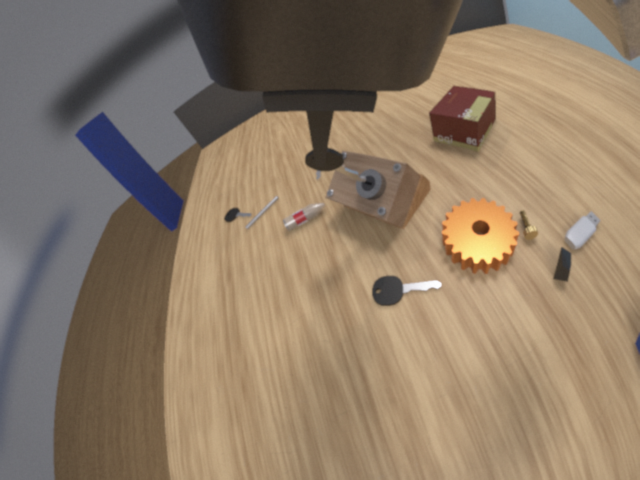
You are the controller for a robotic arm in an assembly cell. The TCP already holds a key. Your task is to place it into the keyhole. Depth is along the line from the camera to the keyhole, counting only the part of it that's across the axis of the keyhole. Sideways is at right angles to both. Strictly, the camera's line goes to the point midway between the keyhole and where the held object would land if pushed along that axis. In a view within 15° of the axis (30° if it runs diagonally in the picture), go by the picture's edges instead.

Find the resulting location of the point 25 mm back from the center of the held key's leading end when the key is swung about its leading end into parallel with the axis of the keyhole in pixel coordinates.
(344, 169)

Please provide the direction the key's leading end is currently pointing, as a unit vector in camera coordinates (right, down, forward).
[0.76, 0.18, 0.62]

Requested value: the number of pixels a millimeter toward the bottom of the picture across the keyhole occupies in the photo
1.3

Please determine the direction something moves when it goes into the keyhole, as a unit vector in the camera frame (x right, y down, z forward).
[0.66, 0.11, 0.74]

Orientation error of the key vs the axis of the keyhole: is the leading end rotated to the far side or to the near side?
near side

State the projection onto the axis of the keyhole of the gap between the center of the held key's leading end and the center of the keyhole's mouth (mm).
9.1

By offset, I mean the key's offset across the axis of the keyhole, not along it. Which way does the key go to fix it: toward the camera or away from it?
Away from the camera, 2.6 mm.

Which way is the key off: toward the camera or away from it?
Toward the camera, 2.6 mm.

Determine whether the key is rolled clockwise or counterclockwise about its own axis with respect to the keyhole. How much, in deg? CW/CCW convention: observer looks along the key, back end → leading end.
Can't tell exactly from this view: probably between 20° counterclockwise and 54° counterclockwise. I'd look again from closer, or from another side.

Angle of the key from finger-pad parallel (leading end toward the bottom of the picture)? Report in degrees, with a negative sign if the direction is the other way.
1

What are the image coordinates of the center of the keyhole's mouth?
(368, 183)

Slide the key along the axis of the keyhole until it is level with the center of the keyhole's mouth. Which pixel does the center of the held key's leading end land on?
(371, 183)

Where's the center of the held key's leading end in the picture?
(365, 180)

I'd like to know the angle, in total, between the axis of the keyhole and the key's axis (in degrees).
10
